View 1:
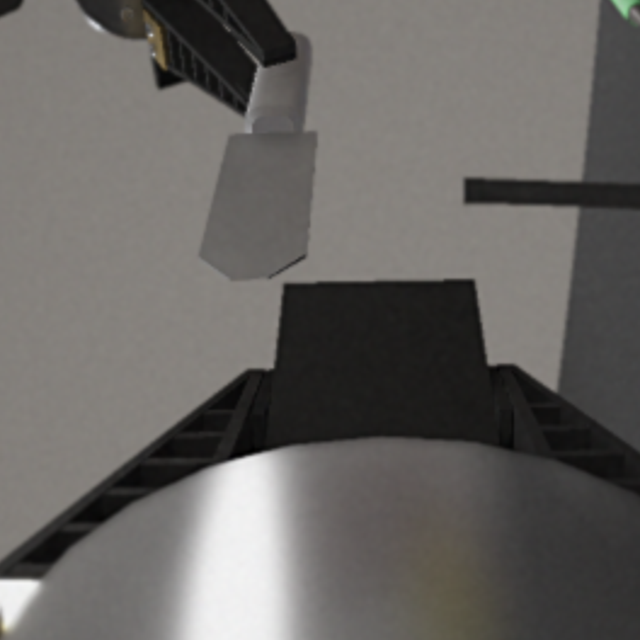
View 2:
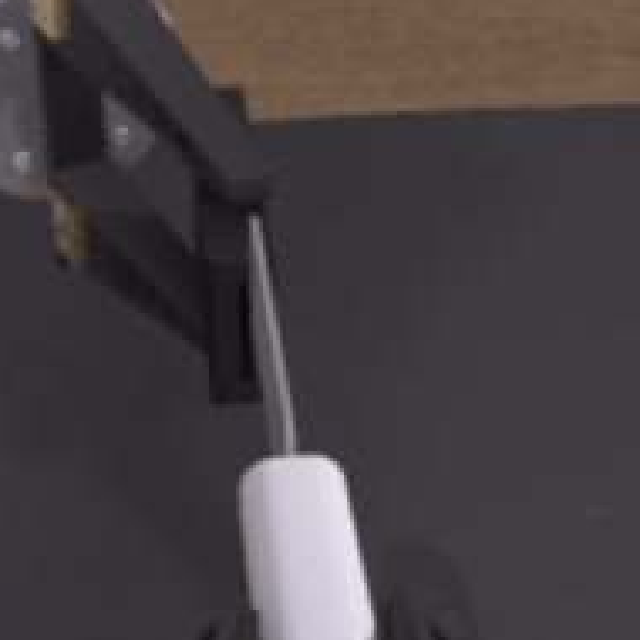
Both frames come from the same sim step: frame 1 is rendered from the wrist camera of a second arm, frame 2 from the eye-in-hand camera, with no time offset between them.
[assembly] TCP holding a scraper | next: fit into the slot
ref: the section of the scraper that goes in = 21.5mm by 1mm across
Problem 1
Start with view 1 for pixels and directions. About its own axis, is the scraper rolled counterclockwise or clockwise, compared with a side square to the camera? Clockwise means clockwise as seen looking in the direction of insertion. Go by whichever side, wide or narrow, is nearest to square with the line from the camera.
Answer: Clockwise
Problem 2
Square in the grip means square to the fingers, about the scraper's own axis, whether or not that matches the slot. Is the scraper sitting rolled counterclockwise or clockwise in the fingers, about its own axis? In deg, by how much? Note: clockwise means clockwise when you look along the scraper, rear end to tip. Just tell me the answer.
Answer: Counterclockwise, 0.2°
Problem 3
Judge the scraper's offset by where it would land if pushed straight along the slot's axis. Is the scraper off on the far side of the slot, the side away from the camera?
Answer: Yes
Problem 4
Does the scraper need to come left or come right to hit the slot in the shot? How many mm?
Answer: Right, 24 mm
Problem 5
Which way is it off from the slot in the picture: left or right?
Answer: Left
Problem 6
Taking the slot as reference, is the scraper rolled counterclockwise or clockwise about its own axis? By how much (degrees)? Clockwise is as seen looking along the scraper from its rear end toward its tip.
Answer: 0.0°
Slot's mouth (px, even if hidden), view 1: [376, 308]
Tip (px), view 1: [248, 279]
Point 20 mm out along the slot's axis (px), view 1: [375, 249]
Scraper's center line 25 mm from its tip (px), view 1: [259, 213]
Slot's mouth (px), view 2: [244, 331]
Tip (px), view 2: [251, 250]
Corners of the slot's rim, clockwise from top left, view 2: [238, 280], [248, 280], [250, 380], [241, 381]
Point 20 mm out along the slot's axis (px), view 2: [253, 395]
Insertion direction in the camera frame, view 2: [-0.13, -0.68, 0.72]
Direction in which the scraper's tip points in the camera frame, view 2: [-0.13, -0.68, 0.72]
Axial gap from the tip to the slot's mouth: 11 mm
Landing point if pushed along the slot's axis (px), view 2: [246, 217]
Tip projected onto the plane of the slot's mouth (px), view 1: [242, 314]
